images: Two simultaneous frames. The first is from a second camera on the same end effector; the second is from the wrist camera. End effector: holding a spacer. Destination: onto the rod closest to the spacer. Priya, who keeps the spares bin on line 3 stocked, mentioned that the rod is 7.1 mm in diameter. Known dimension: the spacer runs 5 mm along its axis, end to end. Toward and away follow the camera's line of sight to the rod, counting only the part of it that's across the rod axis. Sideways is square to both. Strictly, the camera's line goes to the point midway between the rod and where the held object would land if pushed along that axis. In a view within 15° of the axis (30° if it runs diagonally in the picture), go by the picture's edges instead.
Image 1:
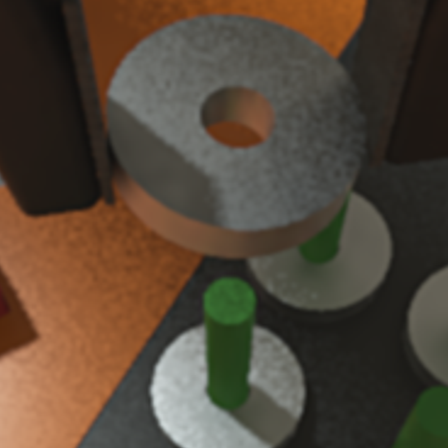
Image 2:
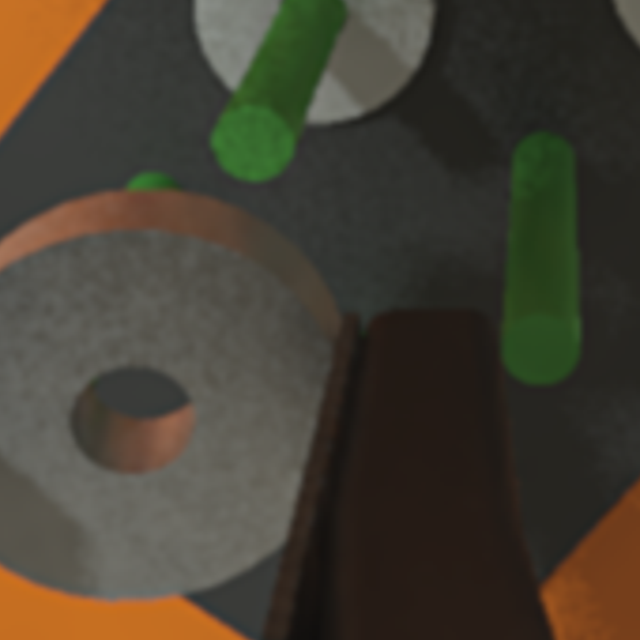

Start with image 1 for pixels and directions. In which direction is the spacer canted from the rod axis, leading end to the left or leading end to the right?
Left

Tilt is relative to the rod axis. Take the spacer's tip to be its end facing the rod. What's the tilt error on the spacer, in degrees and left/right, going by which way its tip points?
6° left

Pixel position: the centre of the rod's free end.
[229, 300]

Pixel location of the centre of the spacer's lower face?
[231, 151]

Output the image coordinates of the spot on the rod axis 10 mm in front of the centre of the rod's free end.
[230, 263]

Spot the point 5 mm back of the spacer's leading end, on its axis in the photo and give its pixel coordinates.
[237, 118]

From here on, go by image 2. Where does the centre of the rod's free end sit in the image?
[253, 143]

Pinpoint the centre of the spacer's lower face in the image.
[148, 368]

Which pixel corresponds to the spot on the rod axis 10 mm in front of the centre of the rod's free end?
[227, 199]

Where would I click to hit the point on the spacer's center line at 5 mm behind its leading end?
[133, 417]

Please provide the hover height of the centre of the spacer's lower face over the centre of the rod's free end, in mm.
32.2 mm

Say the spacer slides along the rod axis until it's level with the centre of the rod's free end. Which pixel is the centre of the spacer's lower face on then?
[252, 143]

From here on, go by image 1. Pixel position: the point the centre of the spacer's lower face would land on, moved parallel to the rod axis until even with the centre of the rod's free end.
[229, 301]

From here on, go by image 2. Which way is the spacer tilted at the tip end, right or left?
Left
